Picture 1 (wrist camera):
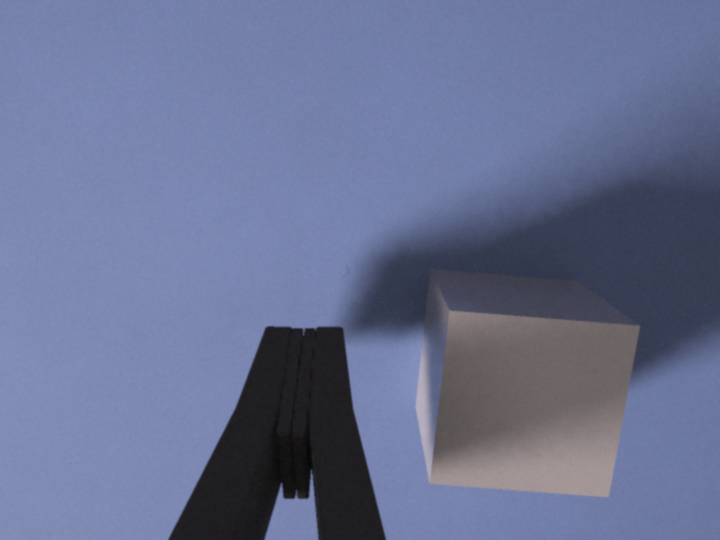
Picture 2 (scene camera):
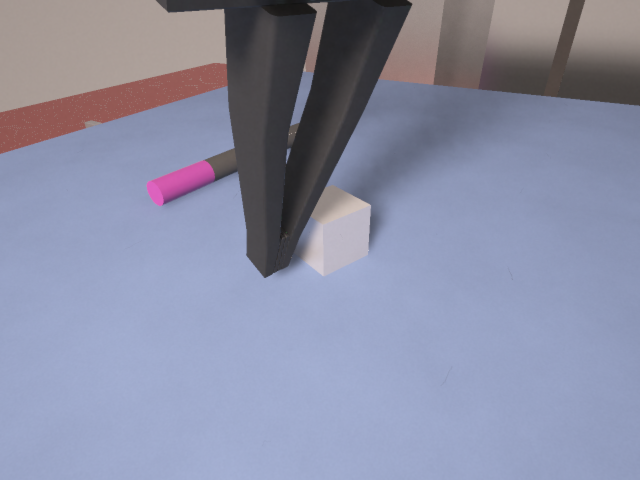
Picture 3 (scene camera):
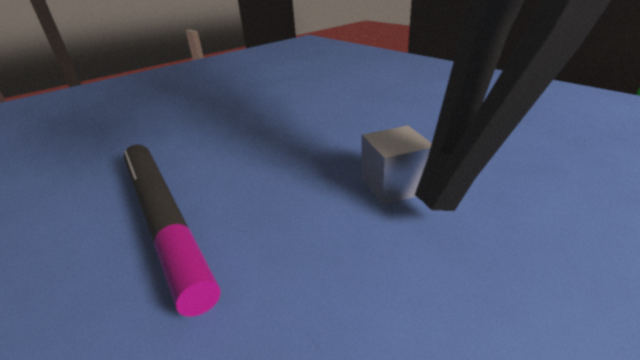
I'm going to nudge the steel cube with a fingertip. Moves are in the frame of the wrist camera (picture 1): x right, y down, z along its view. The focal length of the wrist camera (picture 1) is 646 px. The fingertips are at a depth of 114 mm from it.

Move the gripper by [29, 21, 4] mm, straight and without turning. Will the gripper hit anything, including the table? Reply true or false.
true
